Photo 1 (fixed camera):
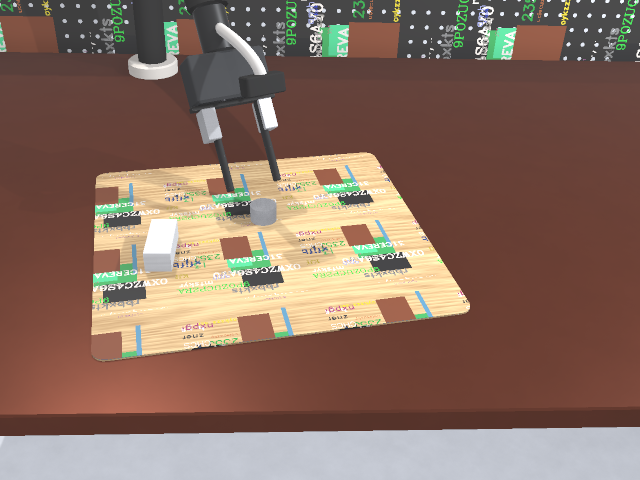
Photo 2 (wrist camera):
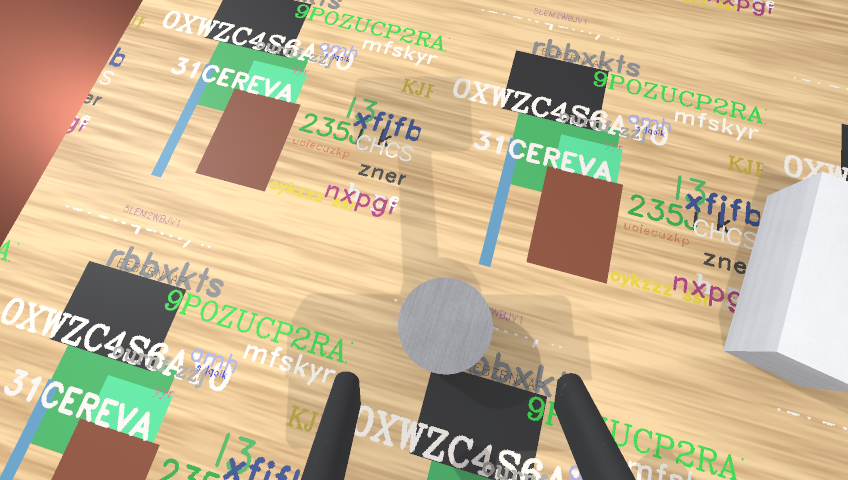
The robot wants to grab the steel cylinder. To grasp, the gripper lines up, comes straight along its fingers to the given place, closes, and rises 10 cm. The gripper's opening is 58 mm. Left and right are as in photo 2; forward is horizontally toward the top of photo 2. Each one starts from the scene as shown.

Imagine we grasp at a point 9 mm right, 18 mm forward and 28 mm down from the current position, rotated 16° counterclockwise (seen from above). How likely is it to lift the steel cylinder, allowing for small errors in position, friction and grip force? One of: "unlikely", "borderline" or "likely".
borderline

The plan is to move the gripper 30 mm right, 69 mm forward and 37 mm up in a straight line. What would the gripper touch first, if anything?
Nothing

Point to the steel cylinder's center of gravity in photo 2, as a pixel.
[444, 325]

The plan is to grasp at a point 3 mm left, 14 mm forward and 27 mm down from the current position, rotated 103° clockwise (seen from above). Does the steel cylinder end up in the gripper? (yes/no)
yes

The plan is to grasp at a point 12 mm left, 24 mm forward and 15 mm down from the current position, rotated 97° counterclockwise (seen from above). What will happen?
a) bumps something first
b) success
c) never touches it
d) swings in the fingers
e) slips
e

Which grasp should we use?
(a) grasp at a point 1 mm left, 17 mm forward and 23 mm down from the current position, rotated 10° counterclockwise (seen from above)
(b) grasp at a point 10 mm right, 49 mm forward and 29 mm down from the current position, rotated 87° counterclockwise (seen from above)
(a)

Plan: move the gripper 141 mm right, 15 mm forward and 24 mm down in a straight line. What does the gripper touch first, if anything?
The plastic block

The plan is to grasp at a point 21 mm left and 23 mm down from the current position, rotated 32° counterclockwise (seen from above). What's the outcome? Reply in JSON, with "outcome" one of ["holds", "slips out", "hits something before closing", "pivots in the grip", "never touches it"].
{"outcome": "hits something before closing"}

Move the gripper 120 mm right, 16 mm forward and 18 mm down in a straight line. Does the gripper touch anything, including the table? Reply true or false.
true

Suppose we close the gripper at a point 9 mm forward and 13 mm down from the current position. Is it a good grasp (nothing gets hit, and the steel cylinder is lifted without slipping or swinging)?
No
